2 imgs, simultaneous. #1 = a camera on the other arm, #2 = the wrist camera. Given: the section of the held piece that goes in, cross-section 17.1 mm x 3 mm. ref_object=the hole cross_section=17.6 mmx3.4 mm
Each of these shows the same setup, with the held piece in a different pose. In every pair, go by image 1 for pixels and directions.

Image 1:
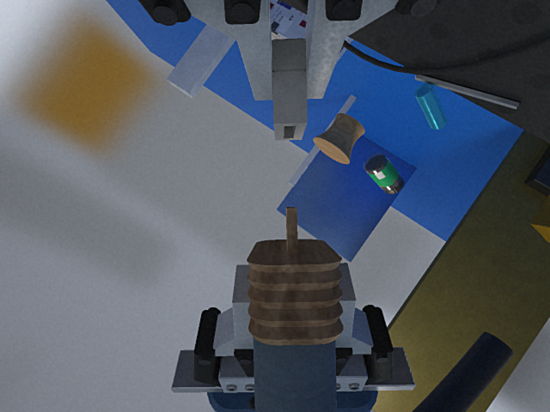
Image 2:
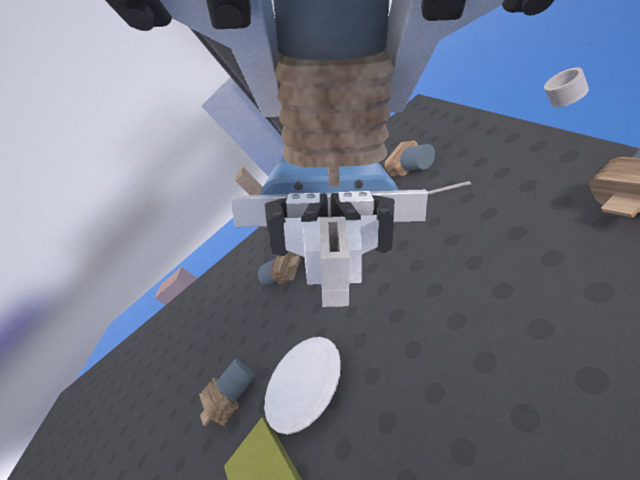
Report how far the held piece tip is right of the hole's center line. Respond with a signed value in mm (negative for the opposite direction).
0.0

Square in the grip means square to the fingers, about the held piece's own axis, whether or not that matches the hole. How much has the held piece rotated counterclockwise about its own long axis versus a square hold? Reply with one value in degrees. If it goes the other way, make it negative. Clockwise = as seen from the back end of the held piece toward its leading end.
0

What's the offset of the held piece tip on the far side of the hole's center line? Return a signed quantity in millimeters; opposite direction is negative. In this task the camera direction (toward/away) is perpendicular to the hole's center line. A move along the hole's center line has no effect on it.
0.0

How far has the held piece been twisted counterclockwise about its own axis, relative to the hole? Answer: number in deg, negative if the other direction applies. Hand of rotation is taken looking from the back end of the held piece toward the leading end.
0
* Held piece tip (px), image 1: (290, 207)
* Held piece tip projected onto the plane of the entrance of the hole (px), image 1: (289, 132)
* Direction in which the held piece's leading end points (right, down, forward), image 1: [-0.02, -1.00, -0.02]

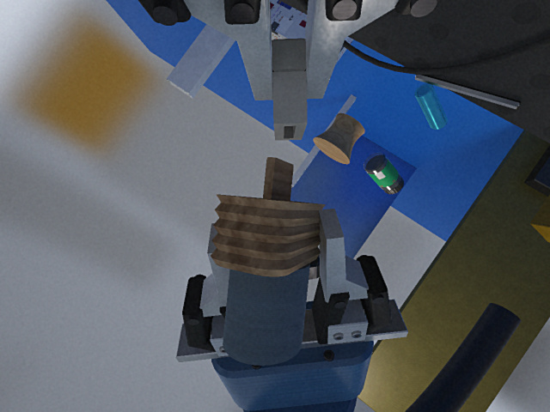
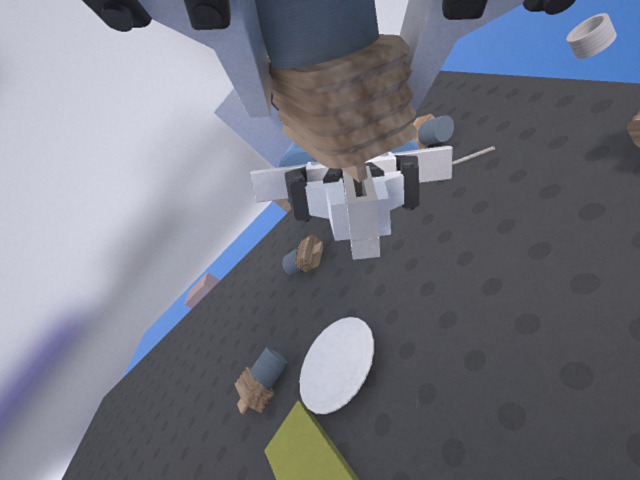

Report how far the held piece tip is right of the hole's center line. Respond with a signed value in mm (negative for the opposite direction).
-2.8

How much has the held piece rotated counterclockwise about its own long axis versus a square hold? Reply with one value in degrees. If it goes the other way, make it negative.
23

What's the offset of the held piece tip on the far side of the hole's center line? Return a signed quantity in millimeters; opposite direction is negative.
6.4

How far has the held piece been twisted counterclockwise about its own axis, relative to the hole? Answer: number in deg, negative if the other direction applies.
23
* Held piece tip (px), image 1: (281, 161)
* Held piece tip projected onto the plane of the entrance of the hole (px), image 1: (280, 137)
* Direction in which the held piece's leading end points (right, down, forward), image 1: [0.10, -0.99, -0.03]

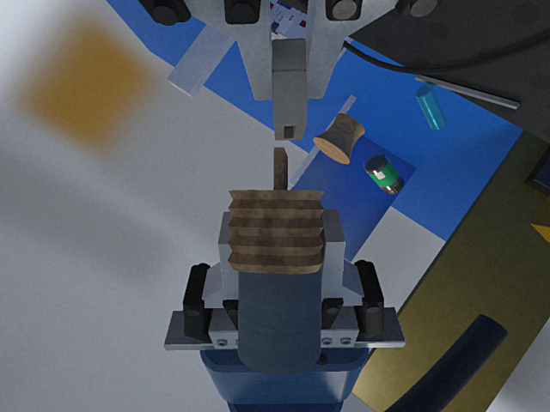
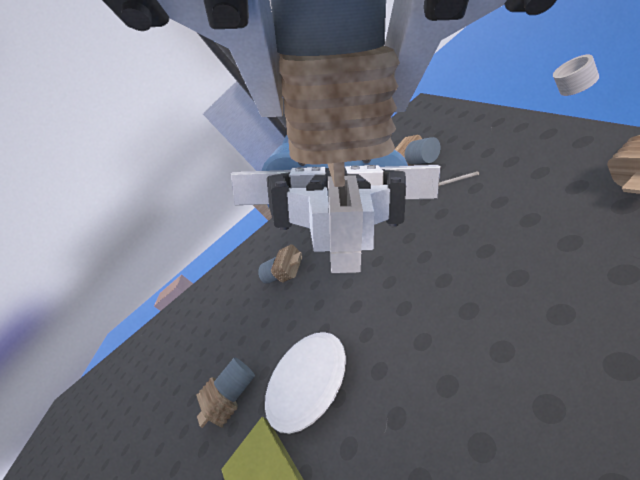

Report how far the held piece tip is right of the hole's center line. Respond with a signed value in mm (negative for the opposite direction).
-2.6

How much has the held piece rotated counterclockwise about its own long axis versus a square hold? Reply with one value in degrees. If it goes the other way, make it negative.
5

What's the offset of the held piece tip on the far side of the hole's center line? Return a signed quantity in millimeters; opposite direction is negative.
0.1

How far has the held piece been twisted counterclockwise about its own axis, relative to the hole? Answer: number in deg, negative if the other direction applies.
5
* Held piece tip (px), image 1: (281, 152)
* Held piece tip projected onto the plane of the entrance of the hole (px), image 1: (281, 133)
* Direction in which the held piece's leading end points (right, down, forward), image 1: [0.01, -1.00, 0.00]

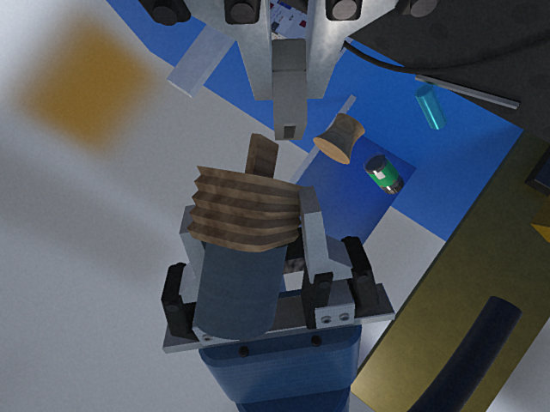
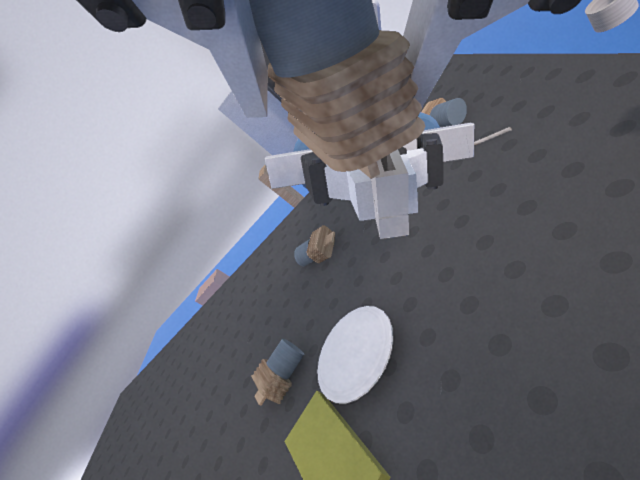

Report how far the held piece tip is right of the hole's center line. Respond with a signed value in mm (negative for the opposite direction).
-7.6

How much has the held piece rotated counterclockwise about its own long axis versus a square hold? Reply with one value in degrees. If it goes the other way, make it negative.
21

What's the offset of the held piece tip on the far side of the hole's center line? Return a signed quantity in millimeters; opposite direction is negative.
5.4

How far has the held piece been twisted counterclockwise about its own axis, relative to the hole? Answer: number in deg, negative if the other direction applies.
20
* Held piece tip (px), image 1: (266, 139)
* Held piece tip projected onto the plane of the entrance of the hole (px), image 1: (266, 137)
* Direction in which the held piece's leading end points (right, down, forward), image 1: [0.17, -0.98, -0.06]

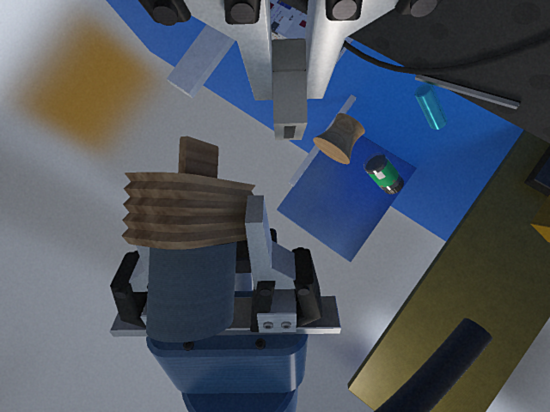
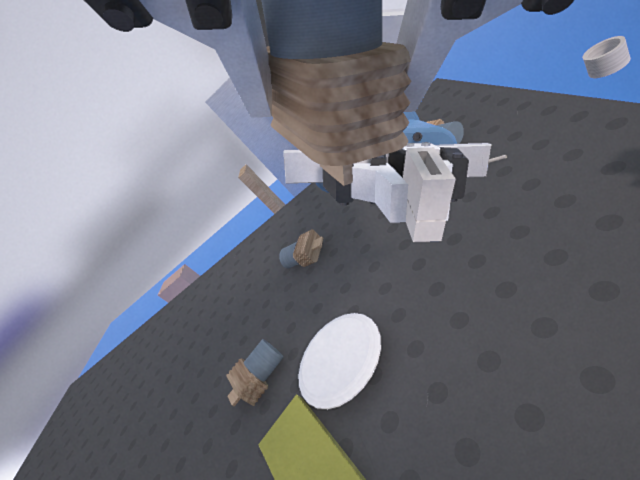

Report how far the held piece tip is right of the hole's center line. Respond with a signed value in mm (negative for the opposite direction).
-29.5

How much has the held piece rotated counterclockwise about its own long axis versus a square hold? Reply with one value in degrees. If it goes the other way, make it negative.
24

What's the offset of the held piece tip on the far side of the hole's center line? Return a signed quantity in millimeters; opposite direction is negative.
10.9

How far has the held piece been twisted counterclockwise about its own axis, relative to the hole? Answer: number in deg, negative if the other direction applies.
24
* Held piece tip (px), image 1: (200, 141)
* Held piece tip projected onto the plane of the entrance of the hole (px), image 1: (200, 139)
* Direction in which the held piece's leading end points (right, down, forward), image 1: [0.05, -1.00, 0.00]

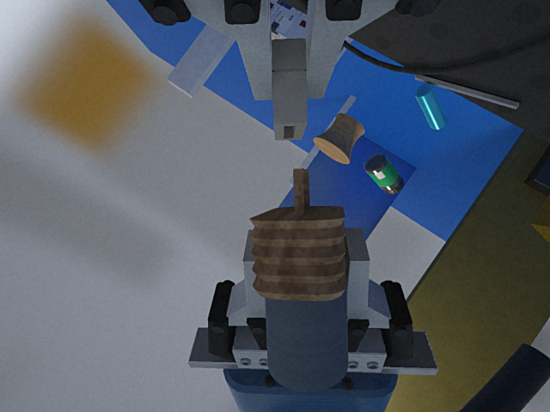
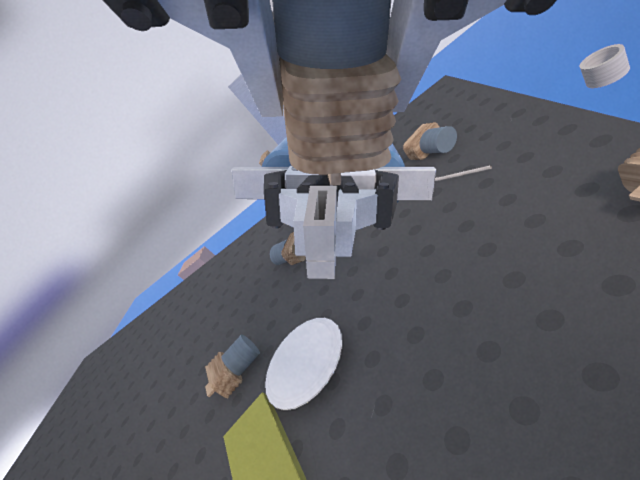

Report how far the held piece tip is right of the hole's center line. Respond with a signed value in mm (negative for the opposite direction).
3.7

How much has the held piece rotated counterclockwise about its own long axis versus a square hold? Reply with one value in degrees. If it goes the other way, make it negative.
6

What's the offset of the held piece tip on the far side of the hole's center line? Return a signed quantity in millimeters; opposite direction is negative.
-0.6

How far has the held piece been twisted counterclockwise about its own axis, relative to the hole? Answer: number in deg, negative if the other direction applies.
11
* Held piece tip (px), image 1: (301, 169)
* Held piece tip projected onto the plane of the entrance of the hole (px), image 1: (300, 131)
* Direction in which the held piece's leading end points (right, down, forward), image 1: [-0.04, -1.00, -0.07]
